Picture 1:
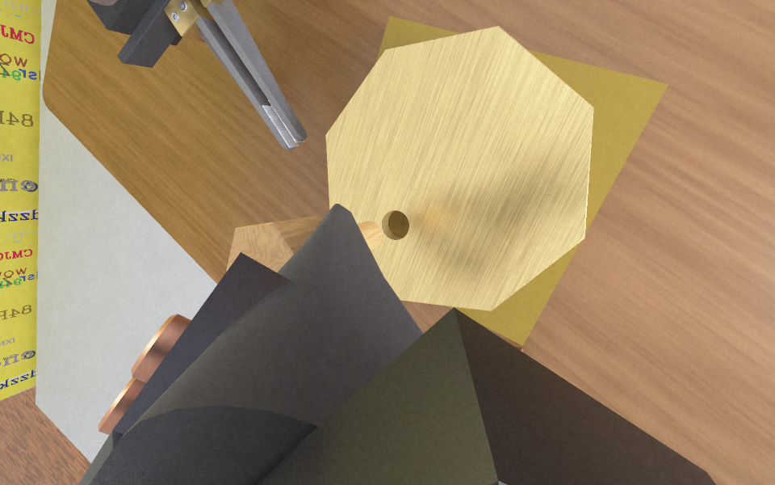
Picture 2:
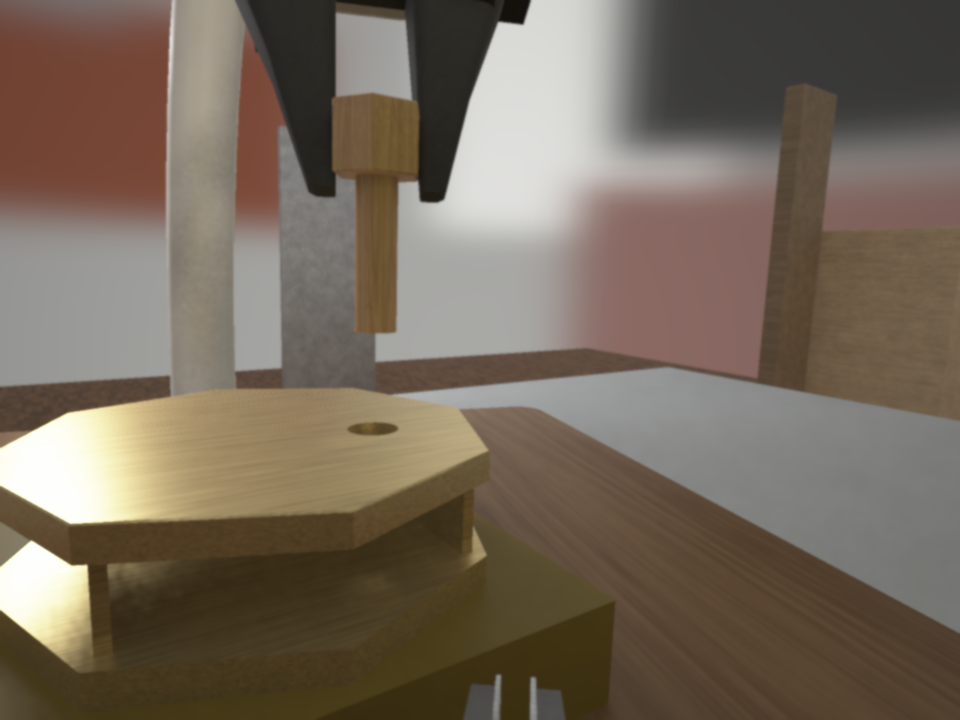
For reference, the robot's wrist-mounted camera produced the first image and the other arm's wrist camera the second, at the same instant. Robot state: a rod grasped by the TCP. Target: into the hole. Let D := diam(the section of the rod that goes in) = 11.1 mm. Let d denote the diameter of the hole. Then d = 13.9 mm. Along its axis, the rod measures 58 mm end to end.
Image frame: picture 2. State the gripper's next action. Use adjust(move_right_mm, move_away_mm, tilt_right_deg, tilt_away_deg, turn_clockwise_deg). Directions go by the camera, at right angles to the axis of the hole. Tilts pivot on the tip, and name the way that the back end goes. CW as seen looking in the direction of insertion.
adjust(-0.5, -0.7, 0, 0, 0)
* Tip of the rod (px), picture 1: (369, 235)
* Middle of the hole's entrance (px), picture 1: (395, 225)
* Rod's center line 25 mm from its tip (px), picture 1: (335, 245)
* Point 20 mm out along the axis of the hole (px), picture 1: (376, 230)
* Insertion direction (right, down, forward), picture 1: [0.40, -0.16, 0.90]
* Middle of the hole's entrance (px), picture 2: (373, 428)
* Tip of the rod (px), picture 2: (375, 331)
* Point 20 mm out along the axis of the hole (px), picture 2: (373, 356)
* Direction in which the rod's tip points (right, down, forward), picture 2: [-0.03, 0.99, 0.15]
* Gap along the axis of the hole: 26.7 mm
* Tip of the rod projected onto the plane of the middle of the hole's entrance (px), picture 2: (375, 427)
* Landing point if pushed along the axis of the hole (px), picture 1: (395, 227)
